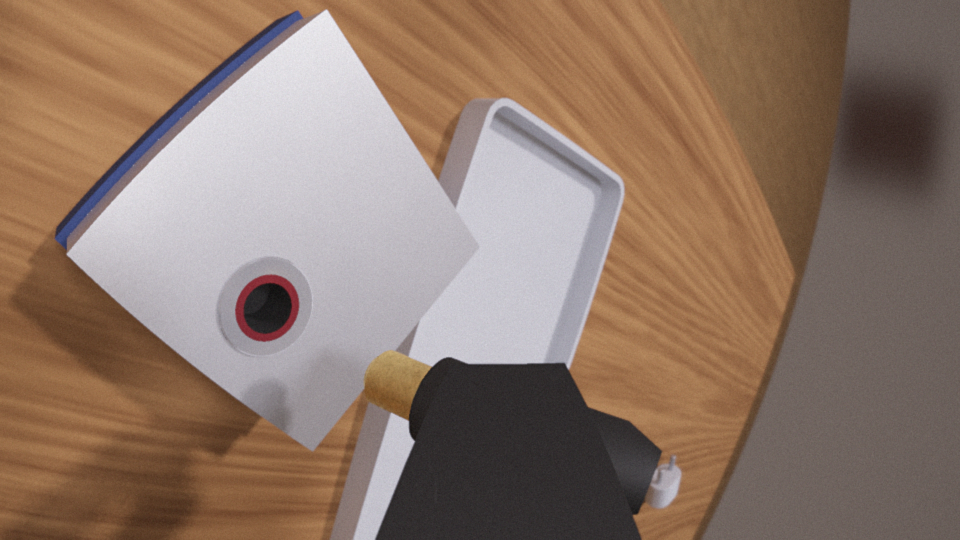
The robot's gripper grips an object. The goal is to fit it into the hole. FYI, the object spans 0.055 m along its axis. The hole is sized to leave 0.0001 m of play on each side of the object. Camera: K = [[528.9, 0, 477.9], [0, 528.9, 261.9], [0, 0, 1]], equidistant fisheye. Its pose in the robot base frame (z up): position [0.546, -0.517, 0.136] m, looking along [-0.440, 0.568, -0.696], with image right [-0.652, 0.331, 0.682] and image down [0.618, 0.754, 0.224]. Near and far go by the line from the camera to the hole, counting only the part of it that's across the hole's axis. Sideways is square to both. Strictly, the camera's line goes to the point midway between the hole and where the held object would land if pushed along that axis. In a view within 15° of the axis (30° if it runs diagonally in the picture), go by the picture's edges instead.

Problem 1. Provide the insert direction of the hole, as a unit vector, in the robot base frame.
[0.00, 0.00, -1.00]
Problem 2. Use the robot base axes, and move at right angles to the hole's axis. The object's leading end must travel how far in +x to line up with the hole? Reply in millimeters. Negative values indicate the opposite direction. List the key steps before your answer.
Move down in the image ≈ 2.8 mm, along [0.97, 0.24, 0.00]
Move away from the camera ≈ -14.6 mm, along [-0.24, 0.97, 0.00]
x: 2.8 × 0.97 + -14.6 × -0.24 = 6.2 mm
So: 6.2
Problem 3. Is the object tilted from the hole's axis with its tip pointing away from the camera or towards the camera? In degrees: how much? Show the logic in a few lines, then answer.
If it were straight, the object would be seen about 41° from end-on
It's seen about 58° from end-on
Its rear end leans 58 - 41 = 17° away from the camera, so its tip points towards the camera
So: 17° towards
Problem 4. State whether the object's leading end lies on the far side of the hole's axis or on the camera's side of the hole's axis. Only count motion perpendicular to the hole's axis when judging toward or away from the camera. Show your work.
Tip at (376, 374), hole at (267, 308)
Gap along the axis ≈ 24.8 mm
Pushed straight in, it lands at (319, 332)
Its miss has a component of 55.7 px away from the camera
Scale that way ≈ 3.8 px/mm
Offset = 55.7 / 3.8 = 14.7 mm
So: Far side
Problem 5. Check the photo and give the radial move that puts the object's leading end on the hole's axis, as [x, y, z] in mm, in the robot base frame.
[6.2, -13.6, 0.0]
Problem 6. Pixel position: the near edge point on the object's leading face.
(367, 366)
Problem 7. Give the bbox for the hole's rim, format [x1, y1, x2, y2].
[243, 282, 291, 333]
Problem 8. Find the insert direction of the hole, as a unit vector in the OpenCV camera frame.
[-0.68, -0.22, 0.70]
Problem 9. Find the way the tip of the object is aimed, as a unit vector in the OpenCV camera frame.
[-0.87, -0.25, 0.43]
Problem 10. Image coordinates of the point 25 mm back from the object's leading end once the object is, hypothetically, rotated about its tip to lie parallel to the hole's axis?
(460, 430)
